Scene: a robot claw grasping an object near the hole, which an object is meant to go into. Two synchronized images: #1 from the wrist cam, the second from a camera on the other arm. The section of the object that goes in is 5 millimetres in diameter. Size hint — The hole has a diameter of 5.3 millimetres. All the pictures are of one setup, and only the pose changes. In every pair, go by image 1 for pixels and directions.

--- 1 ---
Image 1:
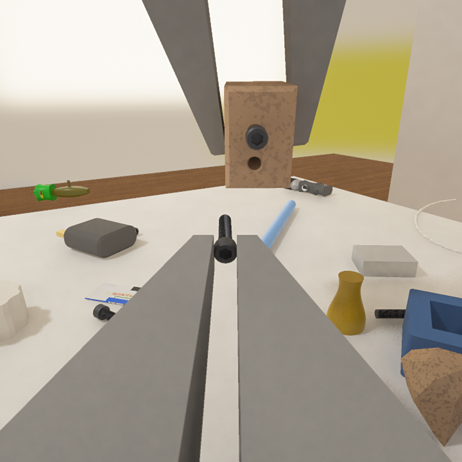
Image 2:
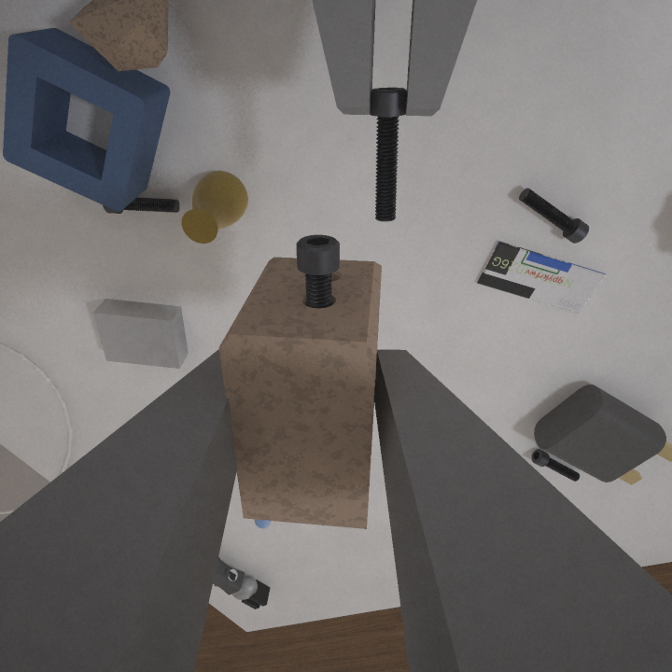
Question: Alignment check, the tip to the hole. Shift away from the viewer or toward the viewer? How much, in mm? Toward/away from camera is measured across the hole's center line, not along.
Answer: toward, 20 mm
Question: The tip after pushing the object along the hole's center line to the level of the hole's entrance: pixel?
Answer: [225, 213]

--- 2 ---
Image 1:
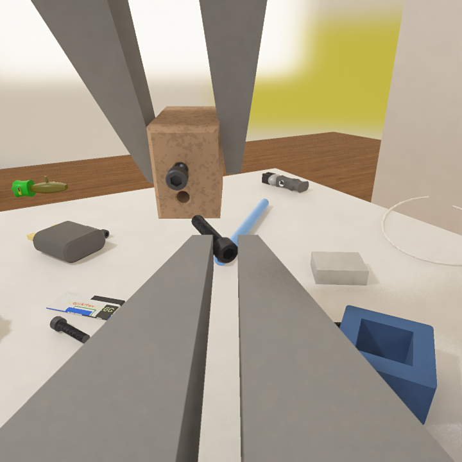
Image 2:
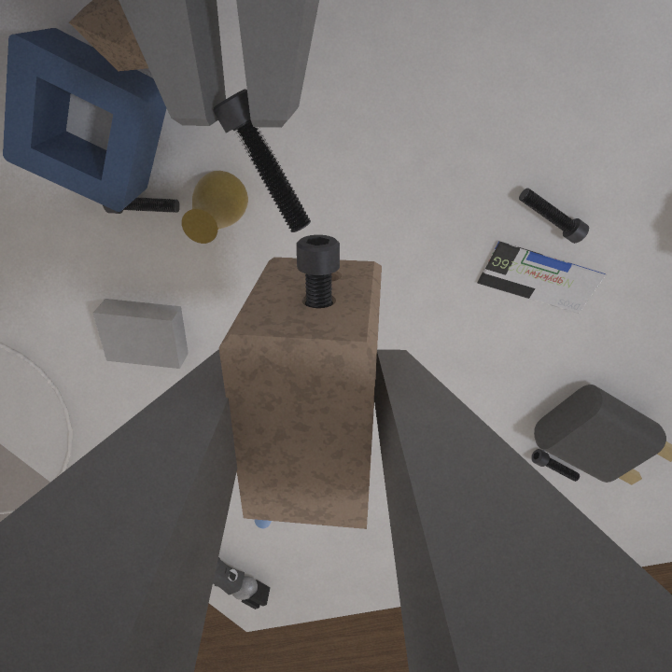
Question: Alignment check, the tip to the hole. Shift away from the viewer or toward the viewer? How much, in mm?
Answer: toward, 4 mm
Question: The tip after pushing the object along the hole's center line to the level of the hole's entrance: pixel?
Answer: [198, 210]

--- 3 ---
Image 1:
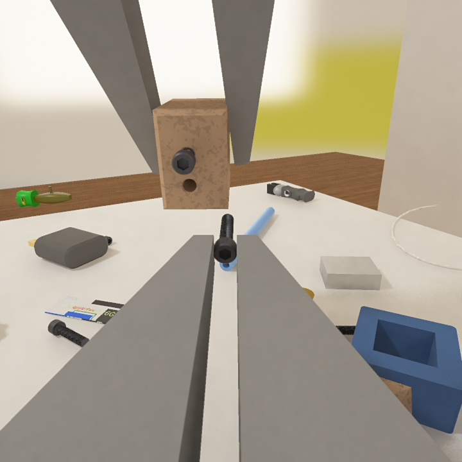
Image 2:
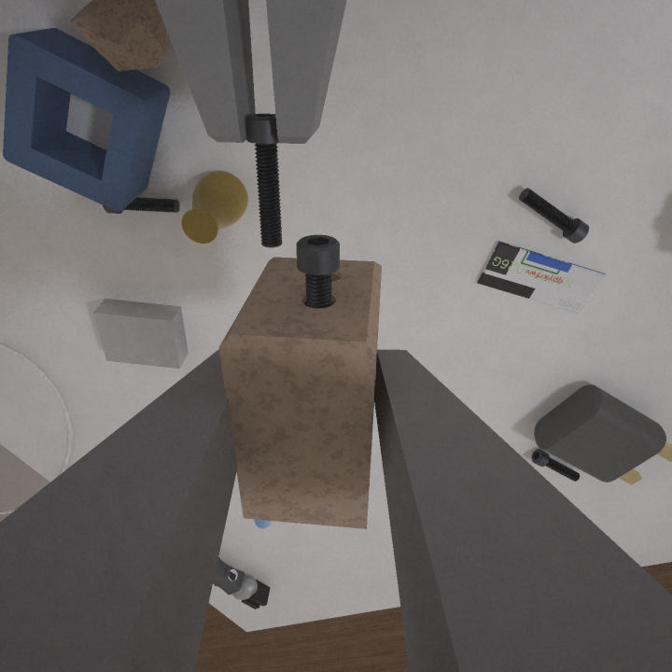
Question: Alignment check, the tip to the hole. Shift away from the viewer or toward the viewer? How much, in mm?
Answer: toward, 10 mm
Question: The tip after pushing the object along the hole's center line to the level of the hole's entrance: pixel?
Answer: [227, 217]
